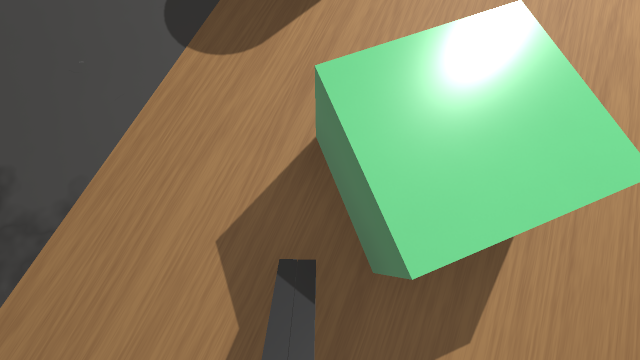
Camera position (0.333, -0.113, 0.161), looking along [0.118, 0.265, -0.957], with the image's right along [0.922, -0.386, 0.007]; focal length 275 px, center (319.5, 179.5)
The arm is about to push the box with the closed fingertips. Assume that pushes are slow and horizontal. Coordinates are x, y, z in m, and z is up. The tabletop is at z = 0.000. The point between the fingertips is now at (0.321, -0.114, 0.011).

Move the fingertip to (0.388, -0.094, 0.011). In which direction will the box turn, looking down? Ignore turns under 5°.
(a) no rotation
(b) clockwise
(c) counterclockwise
a
